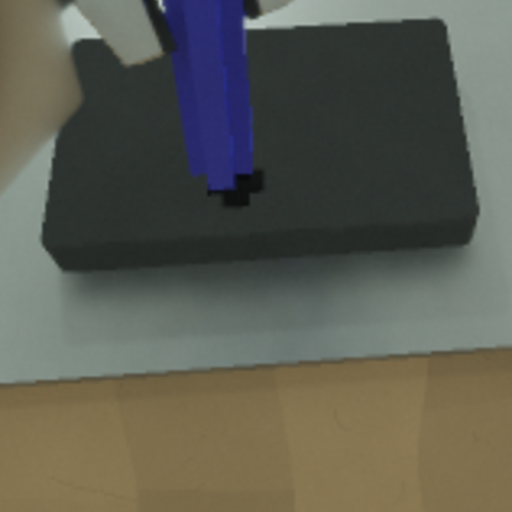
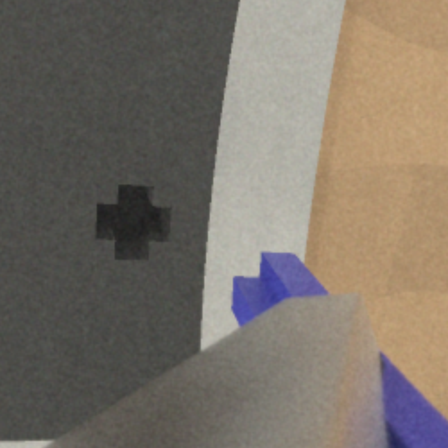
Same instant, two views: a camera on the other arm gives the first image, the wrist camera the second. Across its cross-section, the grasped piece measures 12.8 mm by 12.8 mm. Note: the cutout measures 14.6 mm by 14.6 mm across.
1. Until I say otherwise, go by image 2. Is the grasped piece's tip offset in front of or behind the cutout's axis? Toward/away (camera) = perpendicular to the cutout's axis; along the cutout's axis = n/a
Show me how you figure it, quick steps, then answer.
Image 2: tip at (273, 292), cutout at (133, 223)
Image 1: tip at (222, 166), cutout at (235, 182)
Let g be the gap along the axis, d the offset away from image 2's camera, and s the offset to the right in image 2
s ≈ 14.7 mm
In image 2 it looks 16.8 mm out along the axis: 0.34 g + 0.93 d - 0.15 s = 16.8
In image 1 it looks 3.9 mm out along the axis: 0.51 g - 0.3 d - 0.81 s = 3.9
Solving: g = 35.4 mm, d = 7.5 mm
Final answer: Behind
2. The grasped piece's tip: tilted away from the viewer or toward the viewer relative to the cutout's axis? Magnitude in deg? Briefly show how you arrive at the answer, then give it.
Tip at (273, 292)
10 mm back along its center line: (289, 316)
If it were straight, that would be at (296, 320)
The difference has a component of 7.1 px toward the viewer
At about 6.22 px/mm, that's 7.1 / 6.22 = 1.1 mm
Its tail end leans asin(1.1 / 10) = 6° that way, so its tip points away from the viewer
Final answer: 6 degrees away
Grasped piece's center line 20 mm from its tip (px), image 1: (215, 103)
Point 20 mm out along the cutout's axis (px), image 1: (225, 140)
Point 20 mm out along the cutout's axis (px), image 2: (148, 263)
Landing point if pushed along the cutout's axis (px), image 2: (216, 217)
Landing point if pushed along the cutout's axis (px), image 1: (242, 239)
